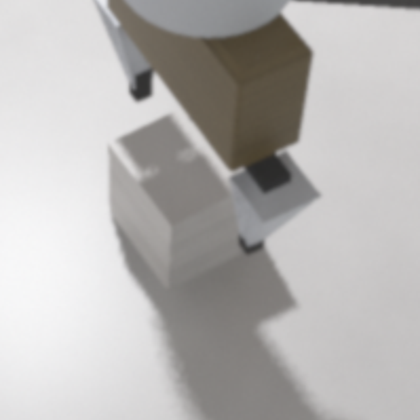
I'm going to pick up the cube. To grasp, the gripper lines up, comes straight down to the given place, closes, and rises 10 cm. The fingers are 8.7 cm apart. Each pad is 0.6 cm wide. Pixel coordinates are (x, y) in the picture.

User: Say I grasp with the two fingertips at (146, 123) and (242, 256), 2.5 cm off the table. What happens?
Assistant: It's held firmly, and lifts cleanly.
